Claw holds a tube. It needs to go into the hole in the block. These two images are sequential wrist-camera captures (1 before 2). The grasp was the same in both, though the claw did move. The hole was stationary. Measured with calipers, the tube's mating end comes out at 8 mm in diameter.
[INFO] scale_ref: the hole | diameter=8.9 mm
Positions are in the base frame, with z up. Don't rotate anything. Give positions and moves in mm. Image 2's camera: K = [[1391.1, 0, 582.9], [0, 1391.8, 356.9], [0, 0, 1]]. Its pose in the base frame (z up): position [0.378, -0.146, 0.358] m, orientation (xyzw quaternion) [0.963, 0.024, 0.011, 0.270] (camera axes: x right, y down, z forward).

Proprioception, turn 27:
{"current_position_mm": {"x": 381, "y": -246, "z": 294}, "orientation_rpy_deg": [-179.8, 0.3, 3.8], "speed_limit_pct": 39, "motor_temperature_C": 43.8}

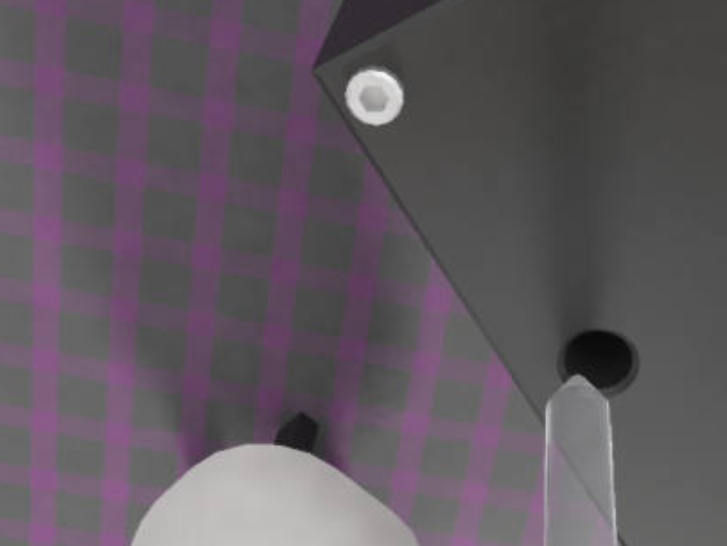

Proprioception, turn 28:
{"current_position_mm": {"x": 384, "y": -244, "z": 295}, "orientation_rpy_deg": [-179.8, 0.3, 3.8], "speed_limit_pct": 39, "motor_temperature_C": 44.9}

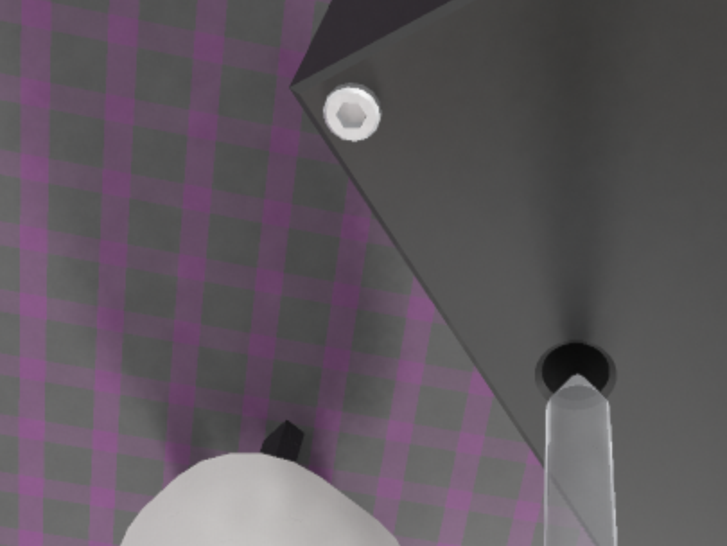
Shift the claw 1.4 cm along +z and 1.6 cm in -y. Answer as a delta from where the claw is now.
{"x": 0, "y": -16, "z": 14}
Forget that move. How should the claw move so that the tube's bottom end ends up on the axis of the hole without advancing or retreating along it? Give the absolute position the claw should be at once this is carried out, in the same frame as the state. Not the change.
{"x": 384, "y": -244, "z": 295}
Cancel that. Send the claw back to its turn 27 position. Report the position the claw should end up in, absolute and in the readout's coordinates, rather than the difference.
{"x": 381, "y": -246, "z": 294}
